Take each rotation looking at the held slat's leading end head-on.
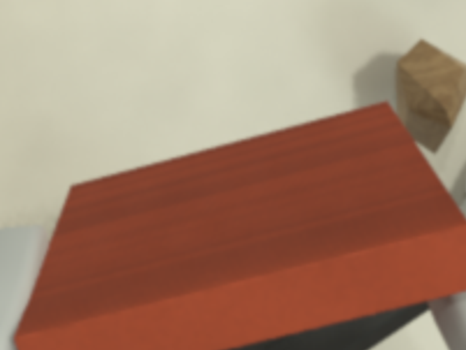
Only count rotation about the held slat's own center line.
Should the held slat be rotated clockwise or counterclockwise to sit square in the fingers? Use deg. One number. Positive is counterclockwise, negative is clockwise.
+12

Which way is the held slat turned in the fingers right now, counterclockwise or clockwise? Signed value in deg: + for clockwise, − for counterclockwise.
+12

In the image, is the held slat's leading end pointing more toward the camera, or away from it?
away
